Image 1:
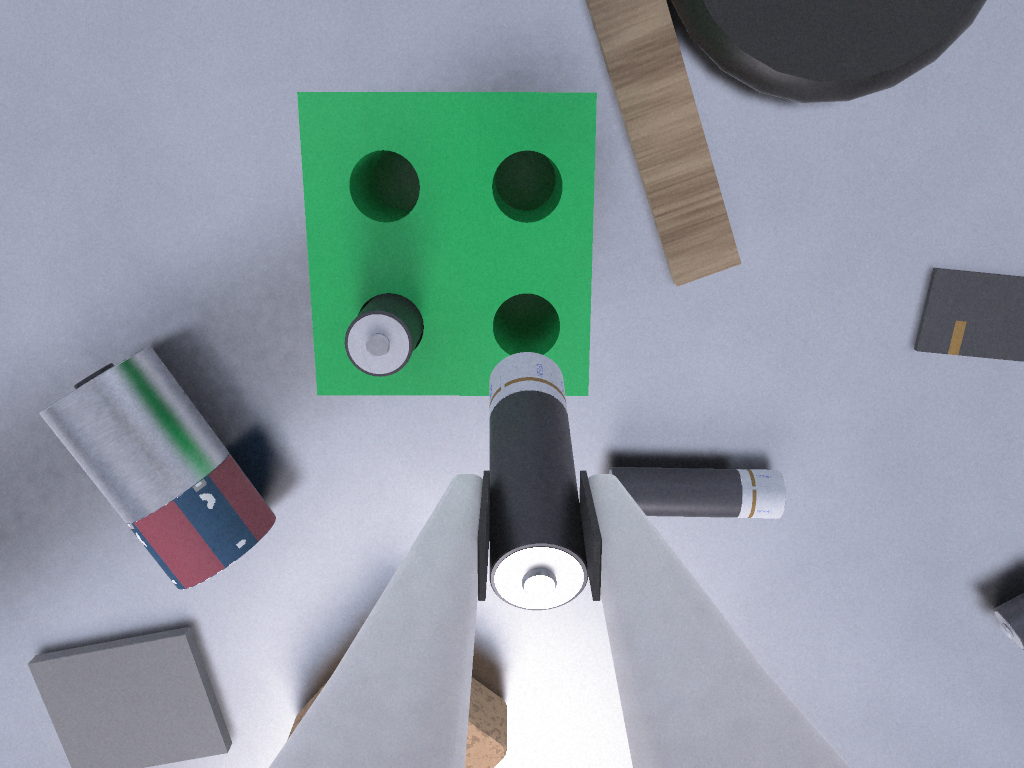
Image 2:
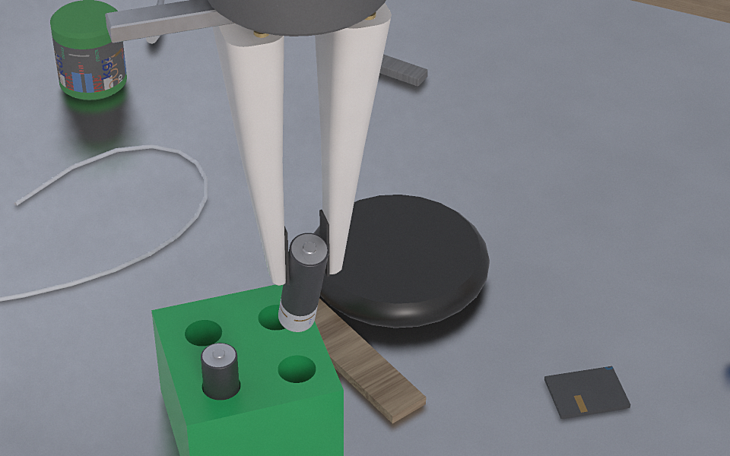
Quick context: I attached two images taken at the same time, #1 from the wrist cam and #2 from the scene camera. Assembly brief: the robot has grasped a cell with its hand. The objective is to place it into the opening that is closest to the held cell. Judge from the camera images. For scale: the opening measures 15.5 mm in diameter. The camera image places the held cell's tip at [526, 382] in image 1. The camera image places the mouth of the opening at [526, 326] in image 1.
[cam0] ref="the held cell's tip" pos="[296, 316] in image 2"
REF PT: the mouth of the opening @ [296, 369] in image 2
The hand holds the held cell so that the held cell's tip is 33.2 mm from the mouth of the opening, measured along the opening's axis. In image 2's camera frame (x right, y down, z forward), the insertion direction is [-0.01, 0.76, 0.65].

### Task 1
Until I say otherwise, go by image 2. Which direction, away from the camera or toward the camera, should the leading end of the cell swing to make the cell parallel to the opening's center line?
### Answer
Toward
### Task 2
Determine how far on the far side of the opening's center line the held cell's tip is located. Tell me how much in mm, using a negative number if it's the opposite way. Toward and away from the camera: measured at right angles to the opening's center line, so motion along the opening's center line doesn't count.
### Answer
-4
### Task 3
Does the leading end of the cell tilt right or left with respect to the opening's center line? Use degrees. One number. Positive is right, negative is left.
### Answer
-6
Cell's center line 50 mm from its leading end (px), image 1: [539, 579]
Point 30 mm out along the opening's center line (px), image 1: [528, 360]
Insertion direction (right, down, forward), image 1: [0.00, -0.28, 0.96]
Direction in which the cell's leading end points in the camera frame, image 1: [-0.02, -0.57, 0.82]
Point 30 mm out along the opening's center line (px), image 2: [295, 315]
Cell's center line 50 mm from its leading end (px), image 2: [309, 249]
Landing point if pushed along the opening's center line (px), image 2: [298, 375]
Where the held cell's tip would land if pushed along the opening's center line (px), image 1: [524, 342]
